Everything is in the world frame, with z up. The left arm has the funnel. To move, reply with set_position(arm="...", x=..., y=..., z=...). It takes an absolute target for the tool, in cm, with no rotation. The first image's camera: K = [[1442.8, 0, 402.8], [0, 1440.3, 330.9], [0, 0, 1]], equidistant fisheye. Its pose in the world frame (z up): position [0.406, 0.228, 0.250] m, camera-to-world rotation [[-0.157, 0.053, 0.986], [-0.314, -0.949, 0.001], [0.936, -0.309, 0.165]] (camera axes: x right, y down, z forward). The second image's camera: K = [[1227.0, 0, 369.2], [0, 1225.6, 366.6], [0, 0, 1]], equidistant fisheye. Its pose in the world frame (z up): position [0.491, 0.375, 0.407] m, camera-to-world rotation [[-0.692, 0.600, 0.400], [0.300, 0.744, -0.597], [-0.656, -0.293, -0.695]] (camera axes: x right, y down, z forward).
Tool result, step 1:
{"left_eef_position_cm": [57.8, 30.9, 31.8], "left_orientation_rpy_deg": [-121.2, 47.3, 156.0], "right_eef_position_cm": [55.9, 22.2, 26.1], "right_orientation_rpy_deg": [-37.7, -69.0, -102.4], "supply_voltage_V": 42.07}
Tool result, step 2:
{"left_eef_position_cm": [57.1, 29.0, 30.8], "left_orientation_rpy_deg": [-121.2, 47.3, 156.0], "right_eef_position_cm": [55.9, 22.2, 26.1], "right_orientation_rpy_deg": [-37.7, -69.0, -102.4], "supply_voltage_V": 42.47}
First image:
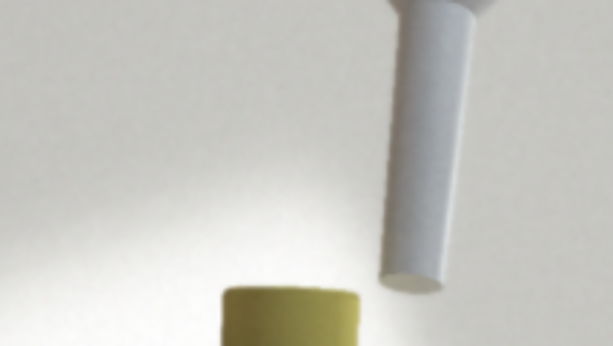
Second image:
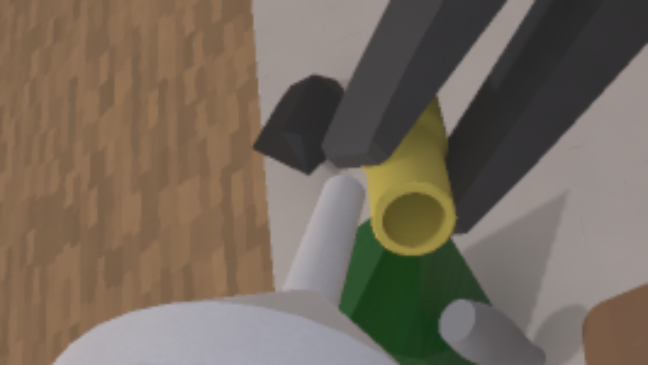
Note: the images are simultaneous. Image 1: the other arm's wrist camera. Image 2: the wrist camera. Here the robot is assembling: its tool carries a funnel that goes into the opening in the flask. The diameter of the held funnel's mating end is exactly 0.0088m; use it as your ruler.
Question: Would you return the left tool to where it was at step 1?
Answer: set_position(arm="left", x=57.8, y=30.9, z=31.8)
